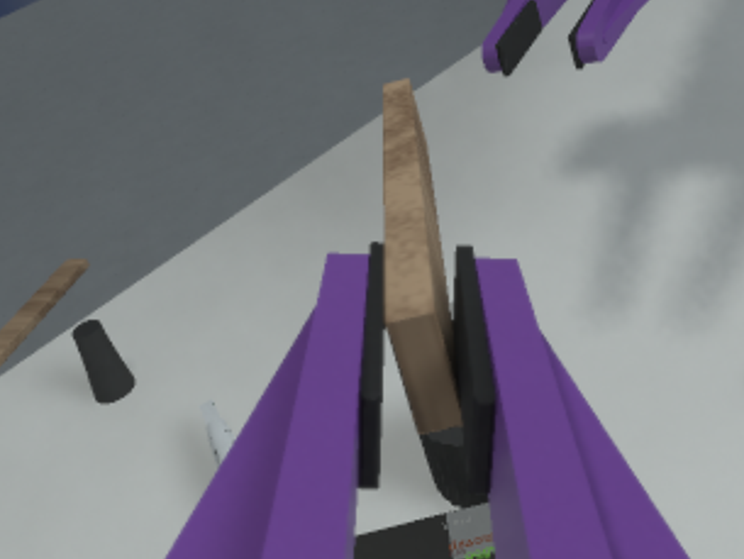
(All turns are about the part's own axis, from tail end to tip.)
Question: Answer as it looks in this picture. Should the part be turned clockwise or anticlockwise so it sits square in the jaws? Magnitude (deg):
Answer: 16 degrees clockwise
